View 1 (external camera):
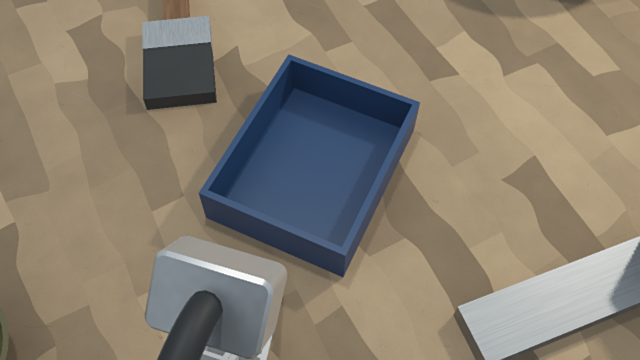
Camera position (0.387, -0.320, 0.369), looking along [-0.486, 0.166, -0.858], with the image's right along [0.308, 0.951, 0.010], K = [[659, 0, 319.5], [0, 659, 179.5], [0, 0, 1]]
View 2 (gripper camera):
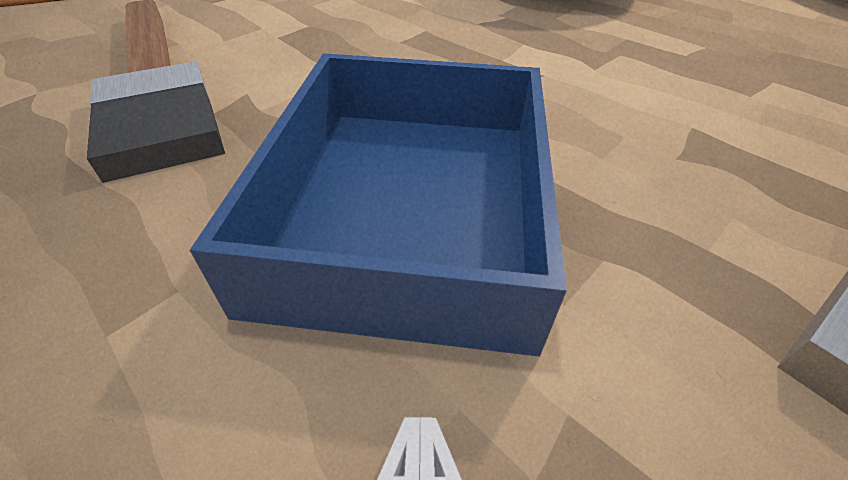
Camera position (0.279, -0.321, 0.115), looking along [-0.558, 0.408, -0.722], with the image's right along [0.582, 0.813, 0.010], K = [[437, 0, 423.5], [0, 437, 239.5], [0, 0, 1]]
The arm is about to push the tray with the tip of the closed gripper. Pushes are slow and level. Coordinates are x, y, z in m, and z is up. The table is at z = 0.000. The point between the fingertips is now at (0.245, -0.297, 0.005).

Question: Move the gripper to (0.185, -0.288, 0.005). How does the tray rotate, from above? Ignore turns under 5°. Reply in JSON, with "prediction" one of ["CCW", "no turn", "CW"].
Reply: {"prediction": "CW"}

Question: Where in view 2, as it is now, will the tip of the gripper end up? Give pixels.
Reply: (336, 259)
